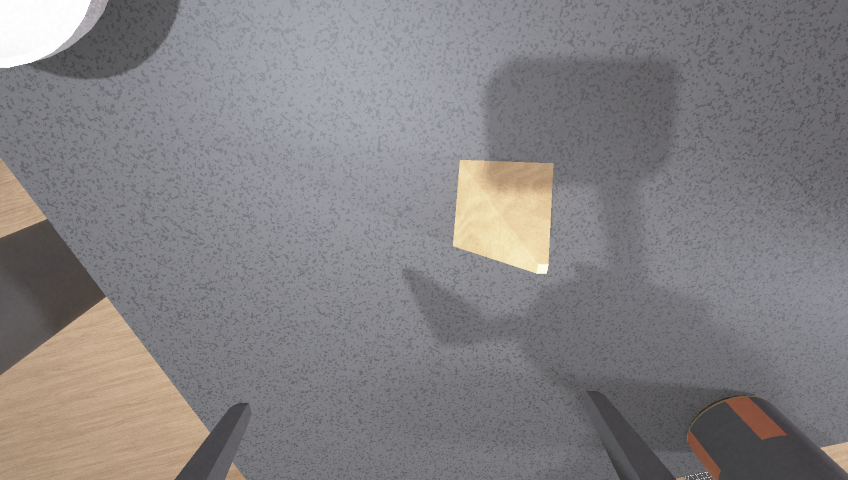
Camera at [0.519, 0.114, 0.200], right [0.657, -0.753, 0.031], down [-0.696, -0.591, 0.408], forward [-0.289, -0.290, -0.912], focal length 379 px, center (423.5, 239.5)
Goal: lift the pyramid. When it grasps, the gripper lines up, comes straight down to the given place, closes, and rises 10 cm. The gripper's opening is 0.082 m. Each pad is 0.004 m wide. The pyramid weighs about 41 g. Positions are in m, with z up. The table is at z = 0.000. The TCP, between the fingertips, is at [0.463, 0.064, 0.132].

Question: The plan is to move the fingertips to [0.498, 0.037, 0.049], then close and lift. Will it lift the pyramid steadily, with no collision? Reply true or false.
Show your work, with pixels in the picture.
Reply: Open fingertips: [421, 238] and [606, 234]
Their height above the table: 0.049 m
Way in: clear.
The fingers overlap it by 0.024 m from their tips.
Width at the pads: 0.018 m
Once gripped, the pads press on it about 20° from head-on.
Weight: about 41 g
Center of mass: [509, 219], 0.004 m horizontally from the middle of where it's gripped
The pads can hold that.
Answer: true
